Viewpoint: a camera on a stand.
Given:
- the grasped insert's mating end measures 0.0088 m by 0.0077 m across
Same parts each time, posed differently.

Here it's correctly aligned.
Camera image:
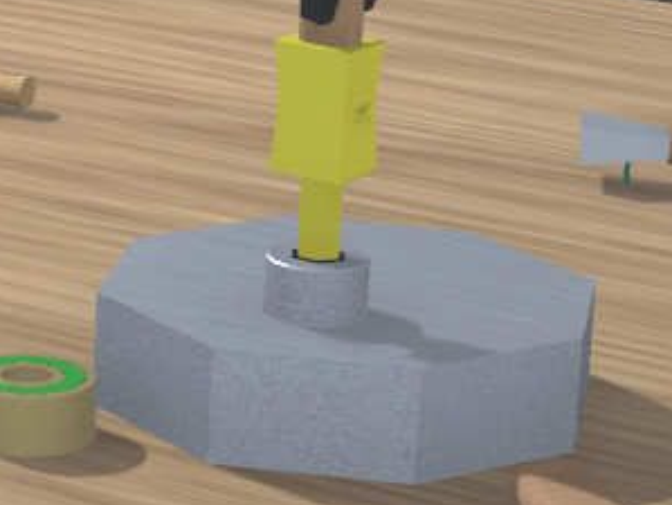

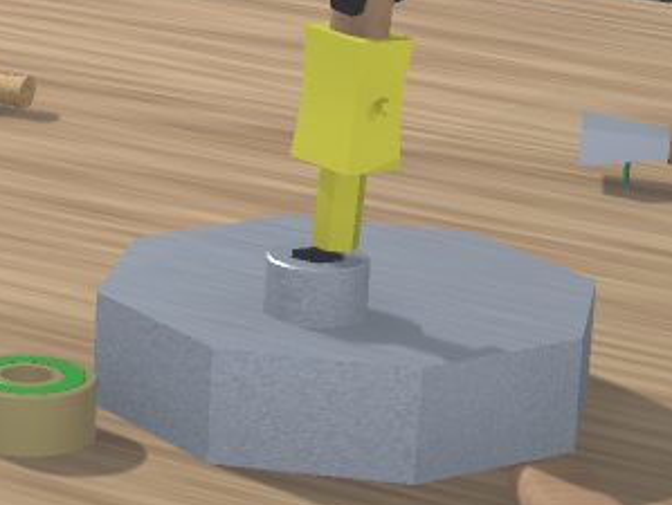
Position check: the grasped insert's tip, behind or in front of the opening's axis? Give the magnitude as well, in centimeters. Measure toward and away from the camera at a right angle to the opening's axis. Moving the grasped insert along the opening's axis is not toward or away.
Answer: in front, 0.2 cm

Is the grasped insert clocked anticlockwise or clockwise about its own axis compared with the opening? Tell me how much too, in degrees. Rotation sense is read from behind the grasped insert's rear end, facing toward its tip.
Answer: clockwise, 17.5 deg

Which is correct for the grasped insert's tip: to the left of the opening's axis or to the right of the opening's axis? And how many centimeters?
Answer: right, 0.3 cm
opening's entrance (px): (318,255)
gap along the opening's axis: 0.2 cm
